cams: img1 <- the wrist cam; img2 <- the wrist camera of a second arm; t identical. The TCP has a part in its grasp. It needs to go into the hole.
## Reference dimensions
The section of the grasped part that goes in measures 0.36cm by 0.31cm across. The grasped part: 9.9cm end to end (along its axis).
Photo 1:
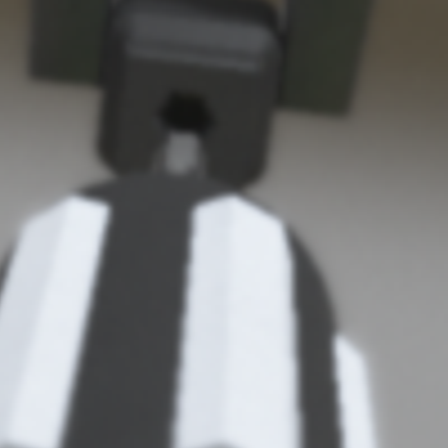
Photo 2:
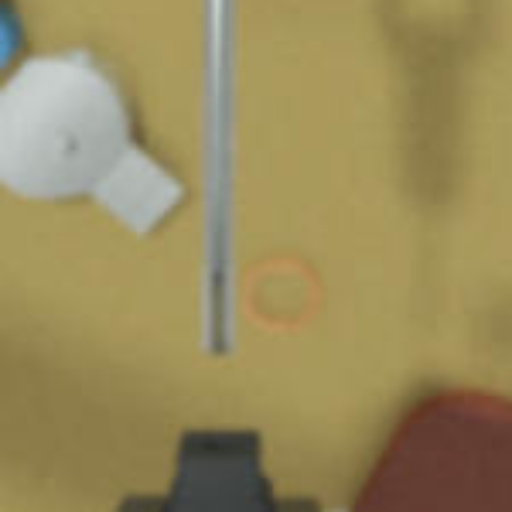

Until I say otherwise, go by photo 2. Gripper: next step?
It's lined up and straight, so guide it straight in.
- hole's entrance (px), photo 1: [185, 120]
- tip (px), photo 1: [181, 155]
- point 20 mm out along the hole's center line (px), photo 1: [177, 182]
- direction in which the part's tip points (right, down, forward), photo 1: [0.07, -0.15, 0.99]
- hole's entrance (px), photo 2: [219, 443]
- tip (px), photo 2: [219, 352]
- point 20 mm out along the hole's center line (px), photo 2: [219, 280]
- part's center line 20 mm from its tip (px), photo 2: [218, 181]
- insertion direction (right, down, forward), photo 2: [-0.01, 0.93, 0.37]
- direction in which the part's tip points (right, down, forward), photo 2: [-0.01, 0.93, 0.37]
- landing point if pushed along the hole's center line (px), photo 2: [219, 442]
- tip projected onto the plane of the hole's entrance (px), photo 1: [185, 122]
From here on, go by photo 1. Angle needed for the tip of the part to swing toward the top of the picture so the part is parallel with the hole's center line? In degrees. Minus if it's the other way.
0
